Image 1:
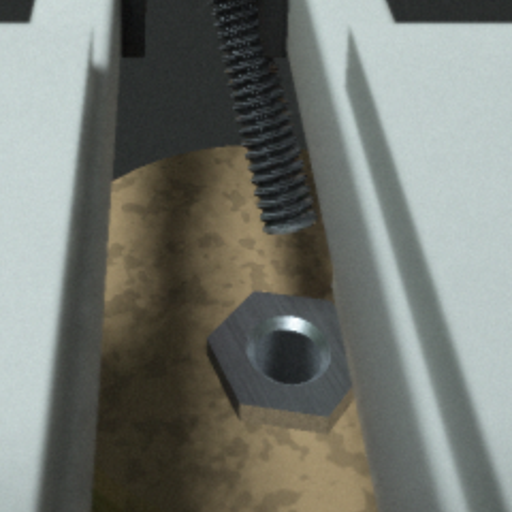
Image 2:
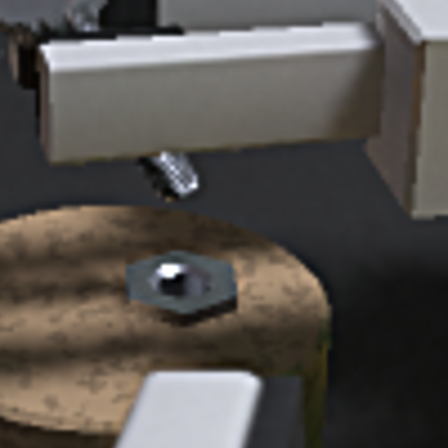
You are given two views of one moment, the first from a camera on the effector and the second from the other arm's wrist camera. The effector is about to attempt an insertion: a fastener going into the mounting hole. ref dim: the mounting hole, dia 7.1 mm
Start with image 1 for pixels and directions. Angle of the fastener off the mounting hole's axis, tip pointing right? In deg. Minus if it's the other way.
17.7
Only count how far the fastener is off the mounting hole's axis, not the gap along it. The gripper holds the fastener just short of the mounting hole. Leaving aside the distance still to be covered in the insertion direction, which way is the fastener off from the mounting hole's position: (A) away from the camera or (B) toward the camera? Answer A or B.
A
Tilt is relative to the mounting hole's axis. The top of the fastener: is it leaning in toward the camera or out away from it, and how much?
Out away from the camera, 27.2 degrees
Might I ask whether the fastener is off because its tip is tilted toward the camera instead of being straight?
Yes
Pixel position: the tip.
[291, 226]
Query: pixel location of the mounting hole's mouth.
[288, 349]
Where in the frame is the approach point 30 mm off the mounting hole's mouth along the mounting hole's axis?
[300, 107]
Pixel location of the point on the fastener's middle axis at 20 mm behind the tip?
[242, 31]
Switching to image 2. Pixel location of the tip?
[178, 185]
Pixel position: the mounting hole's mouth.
[181, 280]
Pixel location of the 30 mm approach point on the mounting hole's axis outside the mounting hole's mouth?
[185, 85]
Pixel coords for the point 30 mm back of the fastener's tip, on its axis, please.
[80, 41]
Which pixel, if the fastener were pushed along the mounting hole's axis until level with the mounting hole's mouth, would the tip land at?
[176, 282]
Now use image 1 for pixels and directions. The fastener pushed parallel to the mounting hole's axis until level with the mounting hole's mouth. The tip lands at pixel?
[285, 343]
